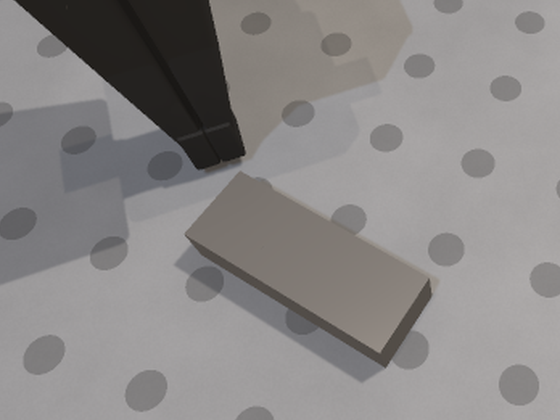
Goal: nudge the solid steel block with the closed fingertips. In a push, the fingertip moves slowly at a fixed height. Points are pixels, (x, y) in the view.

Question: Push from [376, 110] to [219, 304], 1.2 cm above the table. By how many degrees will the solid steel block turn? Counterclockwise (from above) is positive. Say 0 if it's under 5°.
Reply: 60

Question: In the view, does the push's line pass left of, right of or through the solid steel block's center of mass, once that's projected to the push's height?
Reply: Left of it

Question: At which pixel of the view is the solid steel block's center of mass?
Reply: [310, 265]
